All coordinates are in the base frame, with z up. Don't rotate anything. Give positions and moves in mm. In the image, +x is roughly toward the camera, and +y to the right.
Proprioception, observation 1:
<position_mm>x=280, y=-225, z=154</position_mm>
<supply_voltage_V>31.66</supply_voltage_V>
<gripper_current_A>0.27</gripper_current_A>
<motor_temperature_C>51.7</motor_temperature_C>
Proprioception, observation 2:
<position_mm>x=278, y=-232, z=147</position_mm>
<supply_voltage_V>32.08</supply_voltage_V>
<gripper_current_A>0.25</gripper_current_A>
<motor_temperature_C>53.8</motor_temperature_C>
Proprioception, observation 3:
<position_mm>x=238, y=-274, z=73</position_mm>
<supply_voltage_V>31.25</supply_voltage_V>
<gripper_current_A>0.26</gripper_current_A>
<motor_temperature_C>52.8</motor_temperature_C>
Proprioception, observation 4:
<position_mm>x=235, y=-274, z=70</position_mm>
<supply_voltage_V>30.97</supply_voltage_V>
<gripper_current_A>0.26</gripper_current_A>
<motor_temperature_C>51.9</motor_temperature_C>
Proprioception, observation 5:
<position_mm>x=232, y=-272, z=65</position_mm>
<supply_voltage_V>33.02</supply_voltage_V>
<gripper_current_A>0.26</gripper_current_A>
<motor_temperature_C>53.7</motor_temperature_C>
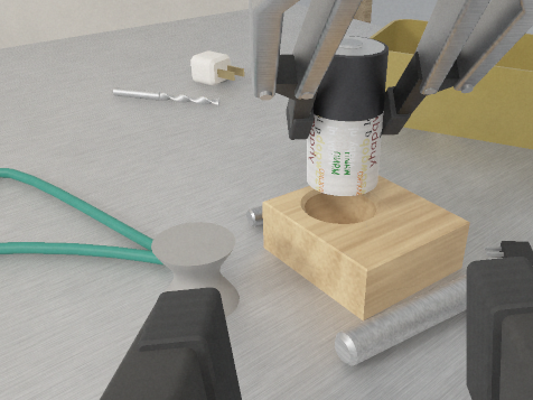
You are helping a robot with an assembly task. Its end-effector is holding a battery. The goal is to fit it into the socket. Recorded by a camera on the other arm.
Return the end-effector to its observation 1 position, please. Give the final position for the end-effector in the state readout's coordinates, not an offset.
x=280, y=-225, z=154
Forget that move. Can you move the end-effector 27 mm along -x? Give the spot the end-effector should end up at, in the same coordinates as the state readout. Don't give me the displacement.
x=205, y=-272, z=65
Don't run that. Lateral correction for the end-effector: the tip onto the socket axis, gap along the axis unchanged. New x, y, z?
x=232, y=-272, z=65
